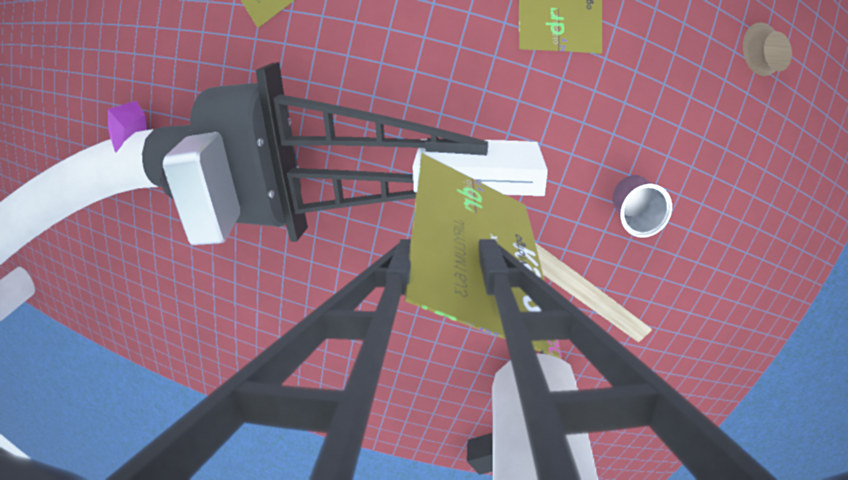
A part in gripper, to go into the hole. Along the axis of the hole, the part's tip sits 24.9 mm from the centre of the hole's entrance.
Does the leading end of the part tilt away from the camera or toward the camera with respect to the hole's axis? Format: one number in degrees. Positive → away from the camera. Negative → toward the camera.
-4
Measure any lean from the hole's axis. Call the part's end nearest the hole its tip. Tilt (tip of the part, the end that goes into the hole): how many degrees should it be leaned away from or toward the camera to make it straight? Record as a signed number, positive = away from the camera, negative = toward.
4°
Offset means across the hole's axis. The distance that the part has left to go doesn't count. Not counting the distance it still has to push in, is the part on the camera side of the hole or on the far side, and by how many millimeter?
On the camera side, 12.7 mm.
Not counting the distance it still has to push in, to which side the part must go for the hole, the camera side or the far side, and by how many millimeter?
To the far side, 12.7 mm.
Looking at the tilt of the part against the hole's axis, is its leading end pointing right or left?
Left
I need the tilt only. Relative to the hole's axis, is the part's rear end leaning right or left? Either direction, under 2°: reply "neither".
Right
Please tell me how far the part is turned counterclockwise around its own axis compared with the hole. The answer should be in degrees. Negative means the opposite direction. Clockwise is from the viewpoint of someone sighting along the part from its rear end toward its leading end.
-30
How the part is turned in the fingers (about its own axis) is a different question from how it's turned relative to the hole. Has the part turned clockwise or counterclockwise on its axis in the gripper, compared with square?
Clockwise
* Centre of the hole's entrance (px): [480, 180]
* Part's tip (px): [475, 180]
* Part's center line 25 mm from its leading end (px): [478, 211]
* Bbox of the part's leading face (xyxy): [423, 153, 522, 204]
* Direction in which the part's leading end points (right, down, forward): [0.04, -0.62, 0.79]
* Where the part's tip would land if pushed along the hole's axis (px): [475, 157]
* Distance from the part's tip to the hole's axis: 12.9 mm
